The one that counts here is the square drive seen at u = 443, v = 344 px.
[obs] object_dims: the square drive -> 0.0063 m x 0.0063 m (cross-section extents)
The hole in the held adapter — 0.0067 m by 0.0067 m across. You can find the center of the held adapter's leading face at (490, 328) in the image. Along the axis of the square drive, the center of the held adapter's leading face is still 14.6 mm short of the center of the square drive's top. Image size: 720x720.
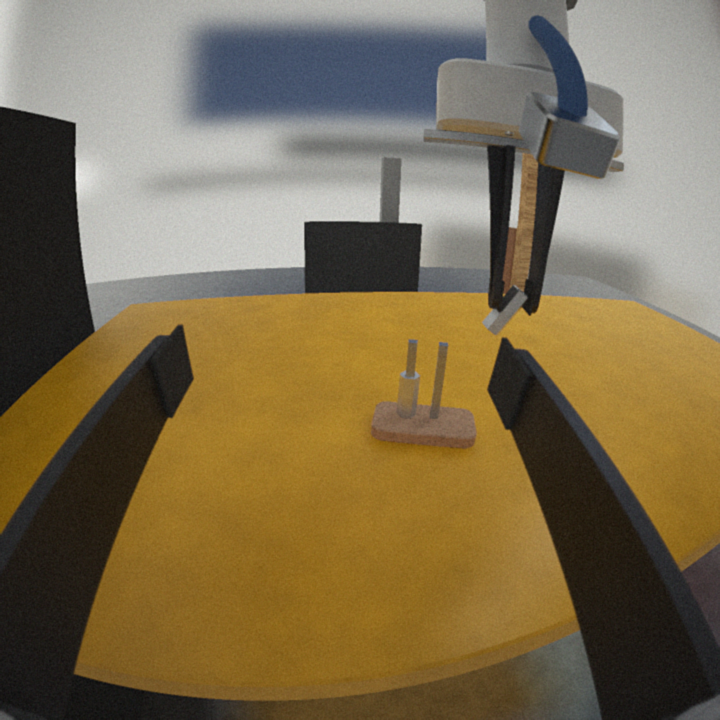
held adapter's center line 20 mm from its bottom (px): (508, 306)
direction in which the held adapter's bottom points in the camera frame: [-0.52, 0.71, 0.47]
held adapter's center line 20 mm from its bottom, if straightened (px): (494, 300)
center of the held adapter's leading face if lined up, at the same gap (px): (445, 323)
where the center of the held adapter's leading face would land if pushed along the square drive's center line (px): (486, 349)
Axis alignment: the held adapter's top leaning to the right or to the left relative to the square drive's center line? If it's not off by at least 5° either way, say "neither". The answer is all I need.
right
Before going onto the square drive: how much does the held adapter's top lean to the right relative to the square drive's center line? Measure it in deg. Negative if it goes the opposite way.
31
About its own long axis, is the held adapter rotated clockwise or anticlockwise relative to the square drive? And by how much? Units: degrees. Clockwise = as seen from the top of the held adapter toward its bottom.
0°
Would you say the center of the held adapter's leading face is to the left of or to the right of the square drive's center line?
right
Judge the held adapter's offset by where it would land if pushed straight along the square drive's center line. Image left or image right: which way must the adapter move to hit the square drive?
Image left
